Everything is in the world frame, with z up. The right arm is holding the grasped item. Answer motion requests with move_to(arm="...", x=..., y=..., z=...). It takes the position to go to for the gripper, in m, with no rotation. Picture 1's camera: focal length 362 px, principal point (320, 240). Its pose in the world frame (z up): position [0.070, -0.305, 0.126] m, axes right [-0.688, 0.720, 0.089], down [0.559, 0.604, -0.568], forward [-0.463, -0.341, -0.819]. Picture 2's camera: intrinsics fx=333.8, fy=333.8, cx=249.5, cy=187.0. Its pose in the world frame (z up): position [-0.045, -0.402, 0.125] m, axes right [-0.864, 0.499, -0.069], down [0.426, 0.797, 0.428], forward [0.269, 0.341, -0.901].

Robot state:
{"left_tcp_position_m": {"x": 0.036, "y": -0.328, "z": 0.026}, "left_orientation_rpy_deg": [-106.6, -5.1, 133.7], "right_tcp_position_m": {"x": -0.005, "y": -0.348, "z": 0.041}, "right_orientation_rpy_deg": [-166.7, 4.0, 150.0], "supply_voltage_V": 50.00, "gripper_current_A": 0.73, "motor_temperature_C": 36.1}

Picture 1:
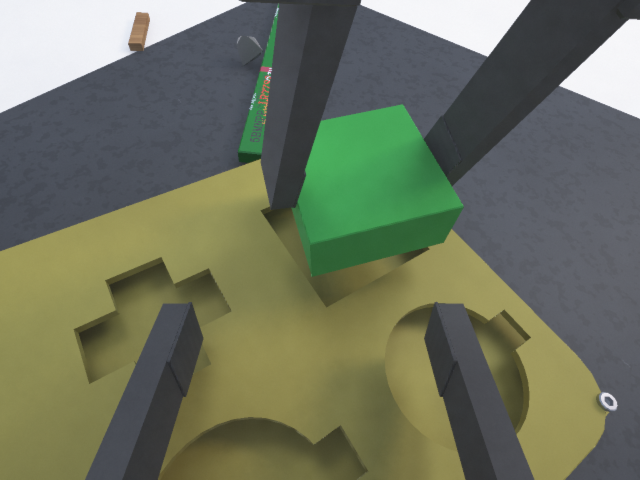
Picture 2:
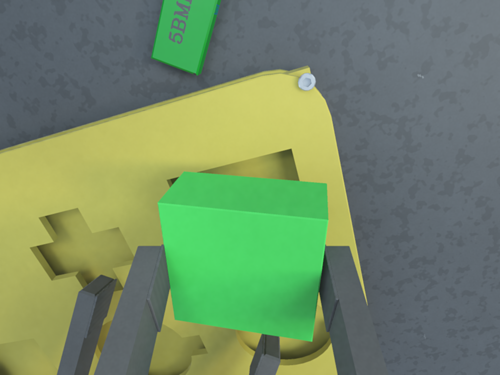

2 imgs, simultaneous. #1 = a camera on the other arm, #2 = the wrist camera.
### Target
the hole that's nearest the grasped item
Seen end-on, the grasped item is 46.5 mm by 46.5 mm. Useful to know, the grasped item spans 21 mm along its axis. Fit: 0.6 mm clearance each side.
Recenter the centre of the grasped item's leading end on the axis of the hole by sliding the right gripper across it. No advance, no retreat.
move_to(arm="right", x=-0.001, y=-0.349, z=0.041)
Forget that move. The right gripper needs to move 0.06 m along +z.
move_to(arm="right", x=-0.005, y=-0.348, z=0.101)
